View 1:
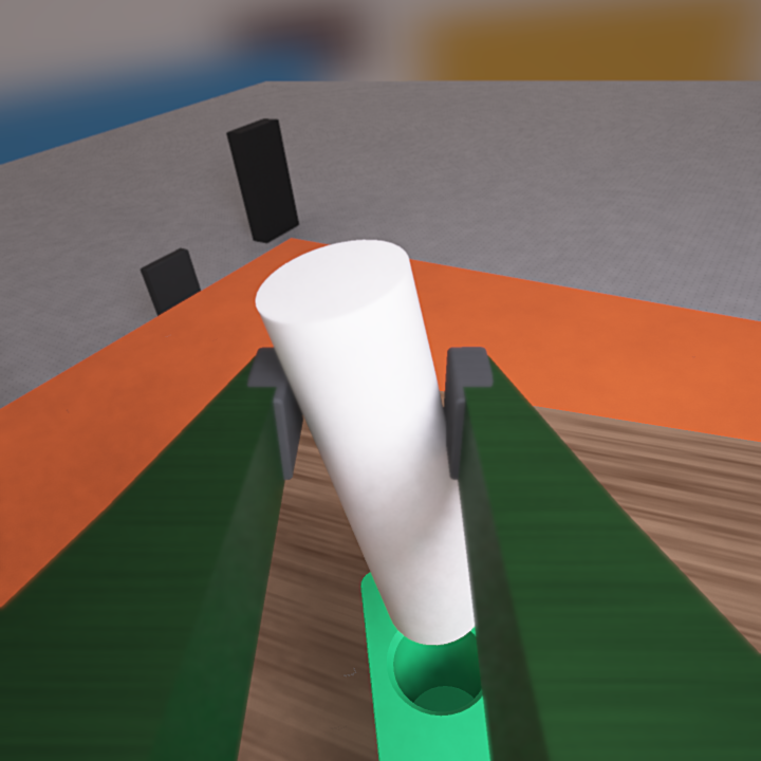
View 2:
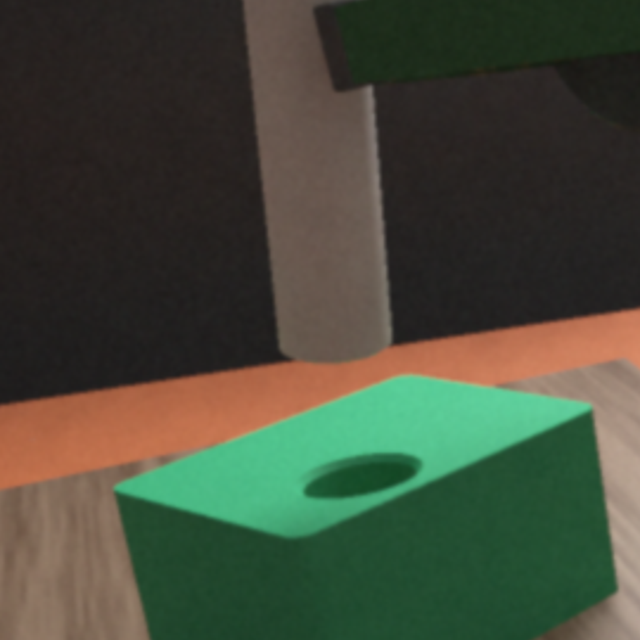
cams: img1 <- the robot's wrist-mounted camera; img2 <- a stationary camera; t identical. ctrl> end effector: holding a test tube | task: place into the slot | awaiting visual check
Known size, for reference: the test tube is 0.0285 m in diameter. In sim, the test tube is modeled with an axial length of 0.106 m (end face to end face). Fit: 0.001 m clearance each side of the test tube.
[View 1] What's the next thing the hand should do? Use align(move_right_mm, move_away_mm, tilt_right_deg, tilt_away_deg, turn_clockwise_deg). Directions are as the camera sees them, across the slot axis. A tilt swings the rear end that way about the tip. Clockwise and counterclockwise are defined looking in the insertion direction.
align(-0.8, 1.1, 7, 2, 0)
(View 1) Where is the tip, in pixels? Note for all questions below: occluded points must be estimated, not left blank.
[436, 598]
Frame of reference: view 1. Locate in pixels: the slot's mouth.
[439, 659]
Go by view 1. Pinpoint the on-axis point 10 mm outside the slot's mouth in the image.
[437, 642]
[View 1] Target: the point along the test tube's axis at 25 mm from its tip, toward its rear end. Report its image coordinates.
[419, 546]
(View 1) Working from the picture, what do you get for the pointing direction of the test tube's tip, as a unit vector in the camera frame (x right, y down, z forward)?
[0.23, 0.77, 0.60]
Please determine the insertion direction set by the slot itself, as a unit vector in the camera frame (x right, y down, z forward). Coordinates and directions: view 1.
[0.11, 0.81, 0.58]
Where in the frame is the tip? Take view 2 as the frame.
[336, 346]
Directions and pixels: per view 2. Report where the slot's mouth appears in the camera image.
[358, 475]
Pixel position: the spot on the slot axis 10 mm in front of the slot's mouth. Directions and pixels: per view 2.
[352, 439]
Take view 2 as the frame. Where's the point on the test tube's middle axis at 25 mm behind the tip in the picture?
[327, 254]
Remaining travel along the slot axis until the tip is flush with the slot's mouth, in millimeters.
35.3 mm
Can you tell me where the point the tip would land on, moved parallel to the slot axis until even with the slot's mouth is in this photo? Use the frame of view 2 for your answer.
[360, 473]
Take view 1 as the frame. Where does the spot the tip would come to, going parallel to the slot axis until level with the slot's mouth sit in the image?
[442, 662]
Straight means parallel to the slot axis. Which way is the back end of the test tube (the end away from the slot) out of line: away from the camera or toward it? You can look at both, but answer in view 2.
Toward it
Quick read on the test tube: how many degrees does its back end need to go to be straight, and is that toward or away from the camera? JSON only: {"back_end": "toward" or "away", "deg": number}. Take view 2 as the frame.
{"back_end": "away", "deg": 5.4}
